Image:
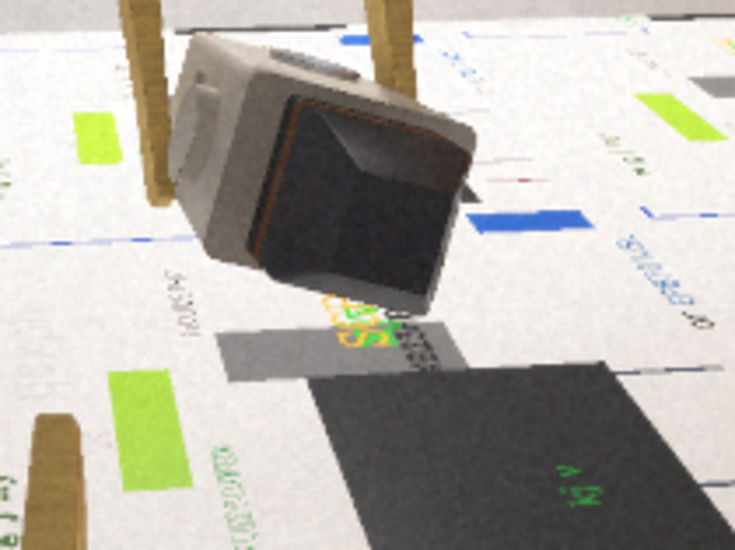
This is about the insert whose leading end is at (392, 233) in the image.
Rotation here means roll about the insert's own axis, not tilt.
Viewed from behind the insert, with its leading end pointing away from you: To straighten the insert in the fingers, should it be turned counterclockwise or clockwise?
clockwise

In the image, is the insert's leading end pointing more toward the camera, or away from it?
toward

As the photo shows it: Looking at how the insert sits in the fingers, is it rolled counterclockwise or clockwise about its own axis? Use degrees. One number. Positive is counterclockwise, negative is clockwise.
-17.5
